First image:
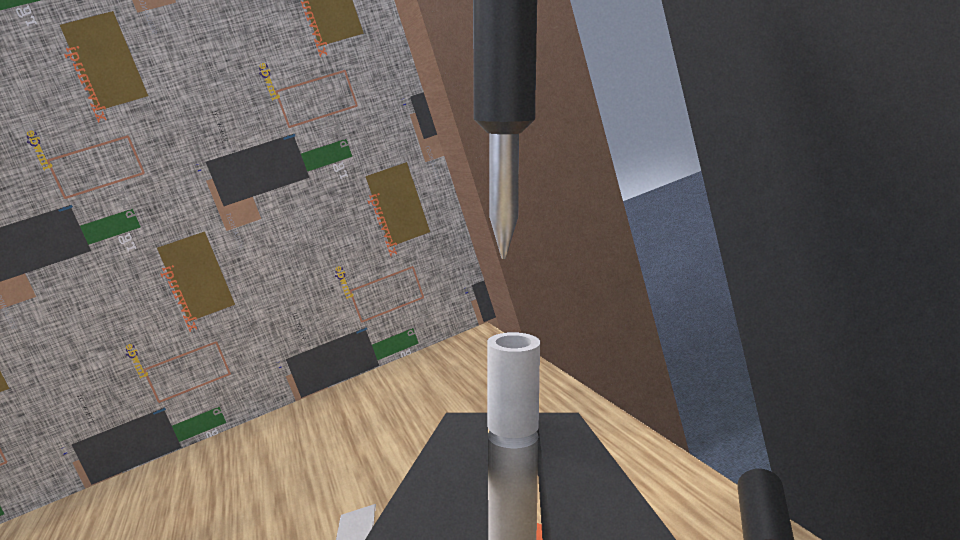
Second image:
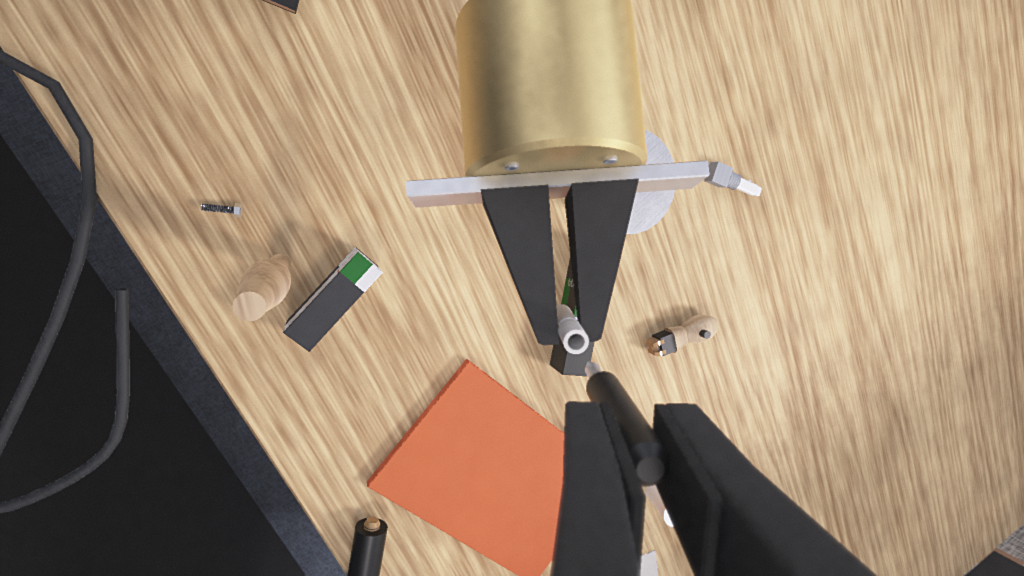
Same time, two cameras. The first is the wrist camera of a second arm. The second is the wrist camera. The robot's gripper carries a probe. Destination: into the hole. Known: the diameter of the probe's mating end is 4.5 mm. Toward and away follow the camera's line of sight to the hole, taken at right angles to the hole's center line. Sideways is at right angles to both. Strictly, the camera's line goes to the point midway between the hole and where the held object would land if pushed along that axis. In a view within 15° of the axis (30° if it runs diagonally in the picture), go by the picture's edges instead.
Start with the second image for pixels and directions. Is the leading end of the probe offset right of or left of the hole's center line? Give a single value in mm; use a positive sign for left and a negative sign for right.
-0.2

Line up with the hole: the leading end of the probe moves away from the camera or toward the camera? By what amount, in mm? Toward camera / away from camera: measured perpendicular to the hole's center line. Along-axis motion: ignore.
toward, 3.2 mm

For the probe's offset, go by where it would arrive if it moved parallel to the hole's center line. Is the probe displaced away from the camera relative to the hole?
Yes

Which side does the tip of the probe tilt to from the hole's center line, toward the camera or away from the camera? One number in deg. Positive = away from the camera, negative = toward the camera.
1
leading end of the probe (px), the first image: (503, 258)
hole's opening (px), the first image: (513, 341)
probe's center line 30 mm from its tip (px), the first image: (504, 61)
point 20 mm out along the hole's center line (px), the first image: (514, 218)
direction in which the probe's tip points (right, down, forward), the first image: [0.00, 0.96, 0.28]
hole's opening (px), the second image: (576, 341)
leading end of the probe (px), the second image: (588, 362)
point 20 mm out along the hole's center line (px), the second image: (587, 361)
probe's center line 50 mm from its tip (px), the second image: (630, 435)
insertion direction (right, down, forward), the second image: [-0.04, -0.19, 0.98]
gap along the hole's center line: 13.0 mm
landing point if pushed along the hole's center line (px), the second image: (581, 349)
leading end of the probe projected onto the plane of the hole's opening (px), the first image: (503, 335)

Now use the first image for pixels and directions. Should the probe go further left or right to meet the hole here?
right

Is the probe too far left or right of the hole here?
left

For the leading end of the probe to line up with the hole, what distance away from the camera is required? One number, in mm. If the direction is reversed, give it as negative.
-2.8
